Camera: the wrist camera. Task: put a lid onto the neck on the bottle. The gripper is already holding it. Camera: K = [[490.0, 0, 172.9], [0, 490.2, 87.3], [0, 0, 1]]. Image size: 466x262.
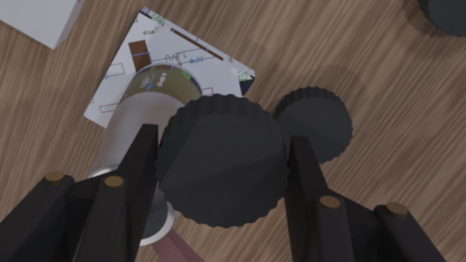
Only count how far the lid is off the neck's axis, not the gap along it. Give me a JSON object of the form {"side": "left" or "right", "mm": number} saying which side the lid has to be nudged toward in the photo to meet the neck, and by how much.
{"side": "left", "mm": 28.0}
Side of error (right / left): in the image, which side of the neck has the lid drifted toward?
Right
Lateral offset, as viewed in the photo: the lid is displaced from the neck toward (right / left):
Right
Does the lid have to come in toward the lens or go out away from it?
out
